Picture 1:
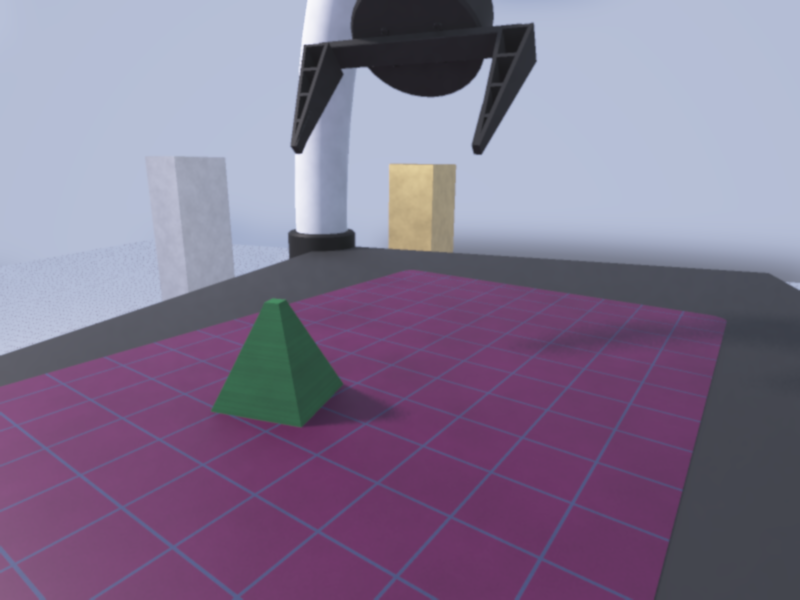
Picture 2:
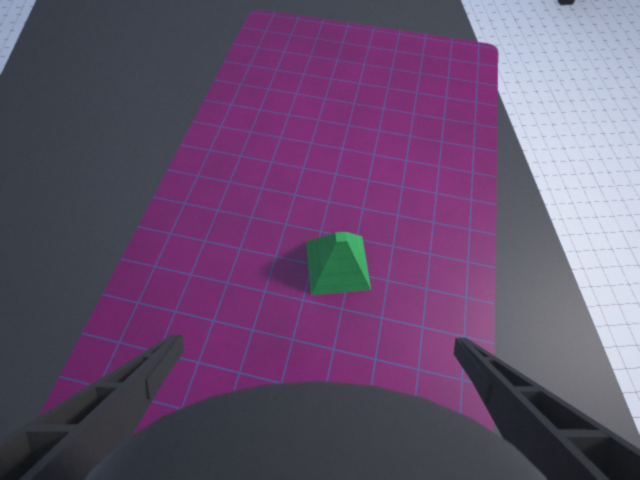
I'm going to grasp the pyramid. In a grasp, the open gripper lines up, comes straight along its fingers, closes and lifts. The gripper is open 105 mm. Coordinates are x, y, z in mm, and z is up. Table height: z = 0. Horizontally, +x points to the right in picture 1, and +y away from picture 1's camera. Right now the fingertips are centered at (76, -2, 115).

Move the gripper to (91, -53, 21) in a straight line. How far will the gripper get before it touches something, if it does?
All the way
